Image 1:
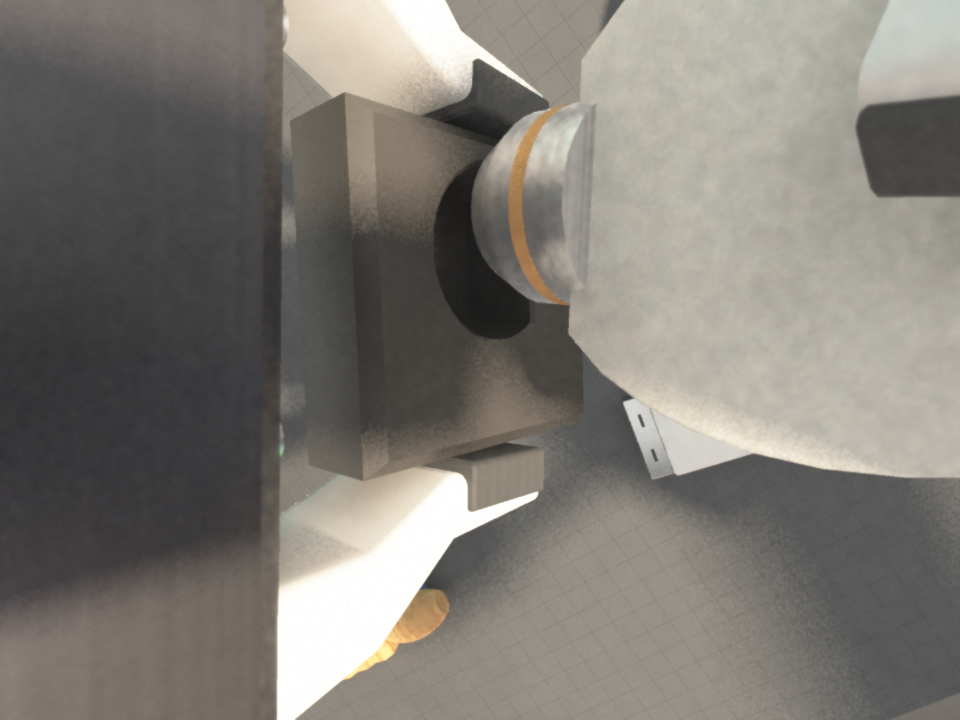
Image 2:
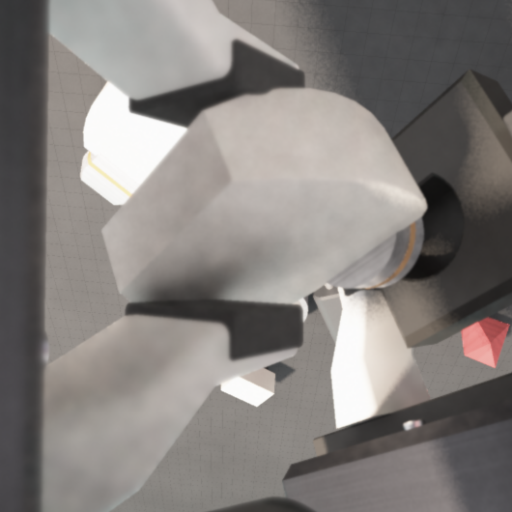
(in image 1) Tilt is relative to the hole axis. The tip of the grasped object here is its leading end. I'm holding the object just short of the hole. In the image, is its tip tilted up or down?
Up
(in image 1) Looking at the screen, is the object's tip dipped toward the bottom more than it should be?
No
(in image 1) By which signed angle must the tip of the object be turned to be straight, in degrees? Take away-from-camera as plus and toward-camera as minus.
-3°
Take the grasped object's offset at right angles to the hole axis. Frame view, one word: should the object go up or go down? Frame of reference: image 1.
down
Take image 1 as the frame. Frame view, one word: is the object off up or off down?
up
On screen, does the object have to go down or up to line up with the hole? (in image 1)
Down
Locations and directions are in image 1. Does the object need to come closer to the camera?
Yes.
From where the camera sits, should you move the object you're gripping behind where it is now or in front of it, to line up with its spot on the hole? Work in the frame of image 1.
In front
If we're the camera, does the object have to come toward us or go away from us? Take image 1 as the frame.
toward us
